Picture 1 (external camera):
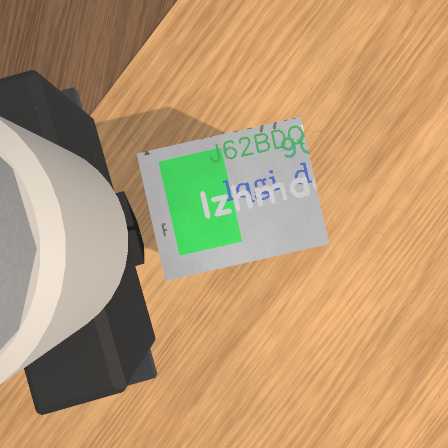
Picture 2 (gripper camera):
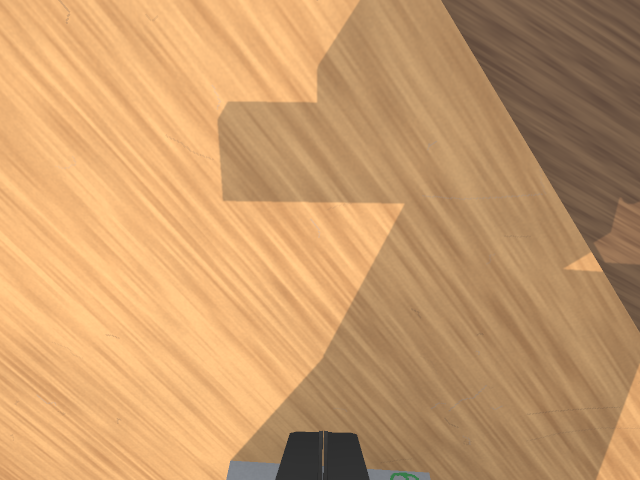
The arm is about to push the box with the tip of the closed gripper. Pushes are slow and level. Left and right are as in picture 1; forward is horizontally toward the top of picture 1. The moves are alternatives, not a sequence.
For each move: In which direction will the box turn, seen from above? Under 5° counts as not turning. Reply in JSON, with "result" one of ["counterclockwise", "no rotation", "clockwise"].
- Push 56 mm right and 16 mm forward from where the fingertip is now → {"result": "no rotation"}
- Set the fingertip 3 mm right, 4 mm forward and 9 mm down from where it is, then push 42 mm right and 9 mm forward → {"result": "no rotation"}
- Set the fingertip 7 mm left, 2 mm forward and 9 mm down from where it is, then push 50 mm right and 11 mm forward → {"result": "no rotation"}
